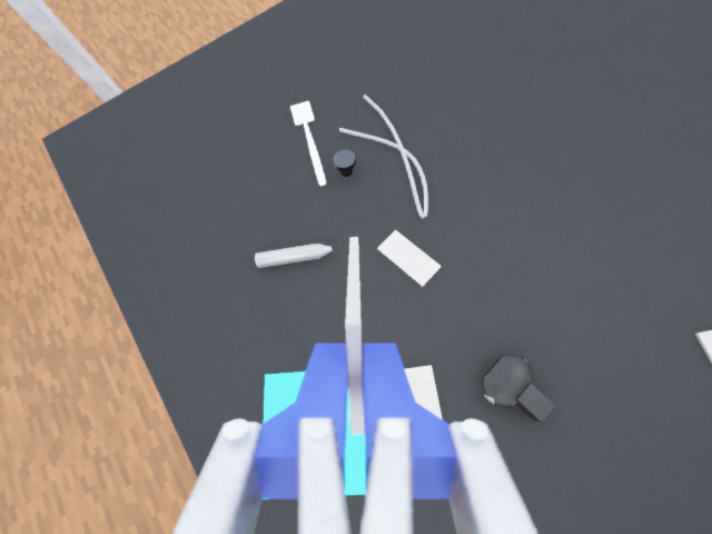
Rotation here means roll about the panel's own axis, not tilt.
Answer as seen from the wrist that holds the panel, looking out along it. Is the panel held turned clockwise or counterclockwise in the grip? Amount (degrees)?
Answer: counterclockwise, 1.8°

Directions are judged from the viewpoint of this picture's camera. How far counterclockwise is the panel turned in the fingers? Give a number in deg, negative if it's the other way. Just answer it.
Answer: +1.8

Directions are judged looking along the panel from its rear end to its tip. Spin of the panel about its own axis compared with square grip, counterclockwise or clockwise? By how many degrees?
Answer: counterclockwise, 1.8°

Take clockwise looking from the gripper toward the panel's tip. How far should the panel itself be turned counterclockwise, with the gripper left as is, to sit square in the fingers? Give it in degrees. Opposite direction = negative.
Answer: -1.8
